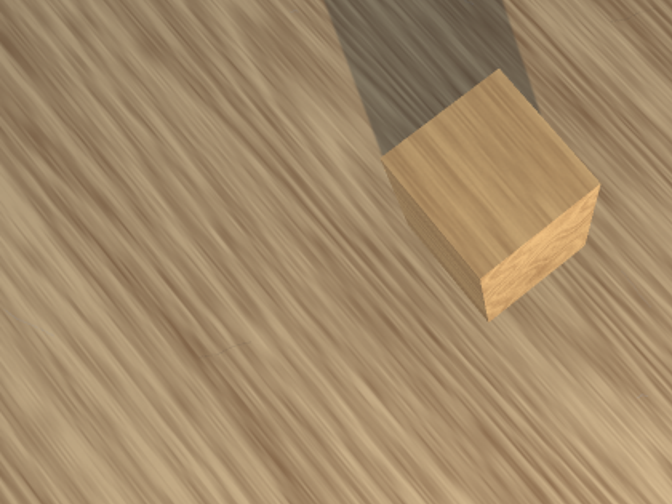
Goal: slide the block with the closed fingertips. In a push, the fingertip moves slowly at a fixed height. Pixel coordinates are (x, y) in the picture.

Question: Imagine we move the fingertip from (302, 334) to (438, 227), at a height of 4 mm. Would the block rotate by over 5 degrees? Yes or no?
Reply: Yes

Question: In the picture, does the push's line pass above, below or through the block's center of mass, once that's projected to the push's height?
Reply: Above it
